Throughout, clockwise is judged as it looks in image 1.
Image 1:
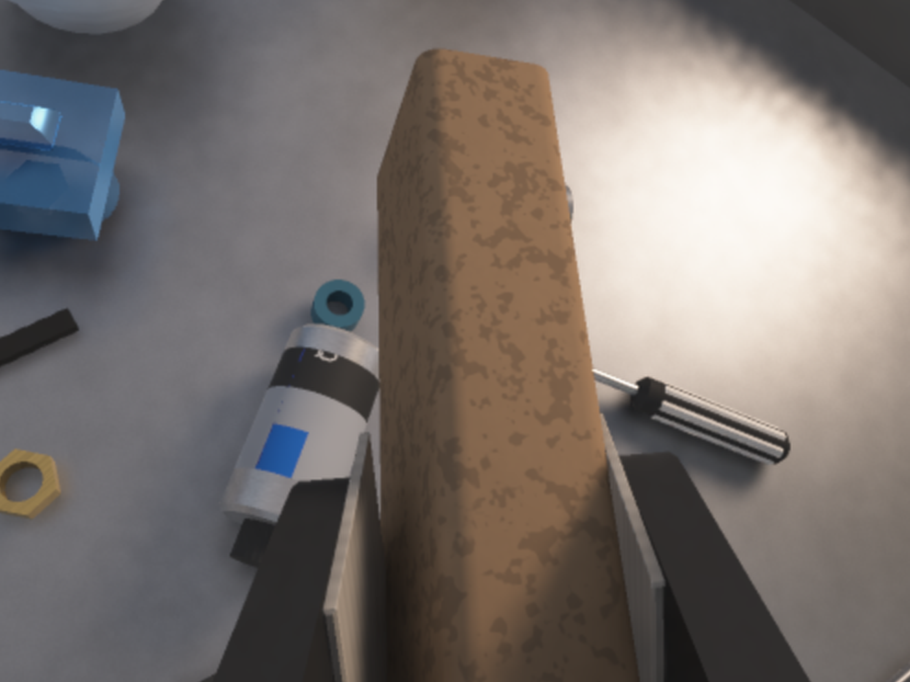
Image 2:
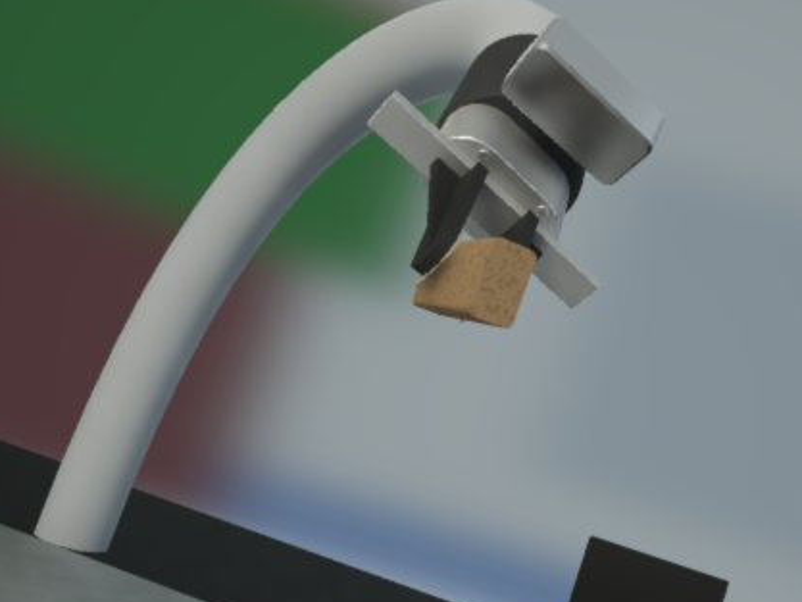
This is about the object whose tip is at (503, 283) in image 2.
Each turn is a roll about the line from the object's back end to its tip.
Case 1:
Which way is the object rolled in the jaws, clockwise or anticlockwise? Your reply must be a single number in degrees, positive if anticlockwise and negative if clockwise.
-18
